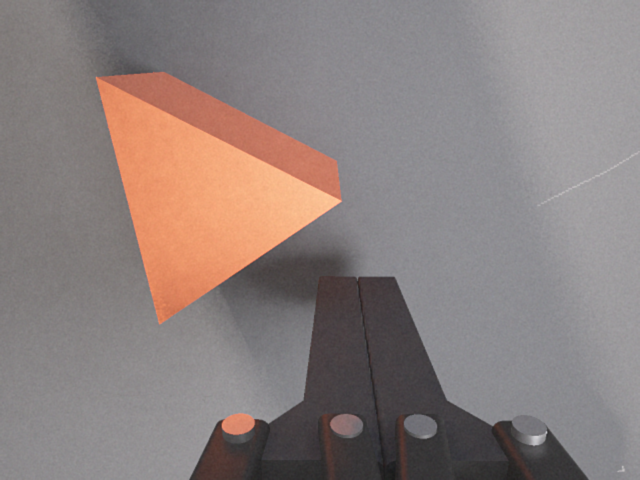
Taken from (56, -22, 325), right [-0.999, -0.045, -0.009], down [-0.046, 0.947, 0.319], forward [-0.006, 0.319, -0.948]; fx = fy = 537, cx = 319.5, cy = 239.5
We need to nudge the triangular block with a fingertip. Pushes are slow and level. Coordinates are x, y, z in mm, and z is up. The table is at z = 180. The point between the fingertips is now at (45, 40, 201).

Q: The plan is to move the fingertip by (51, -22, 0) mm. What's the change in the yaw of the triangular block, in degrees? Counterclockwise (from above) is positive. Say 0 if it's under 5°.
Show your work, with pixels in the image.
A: The push goes from (356, 313) to (153, 220).
In the image, it goes mostly left.
The center of mass is at (220, 182).
The push's line passes below the center of mass.
Pushing left, below the center of mass, turns it clockwise.
Answer: -39

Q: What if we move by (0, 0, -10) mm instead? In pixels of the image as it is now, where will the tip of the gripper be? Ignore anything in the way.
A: (353, 295)

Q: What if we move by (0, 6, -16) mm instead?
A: (351, 307)

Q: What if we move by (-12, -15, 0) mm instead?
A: (407, 259)

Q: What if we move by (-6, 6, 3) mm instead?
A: (378, 341)
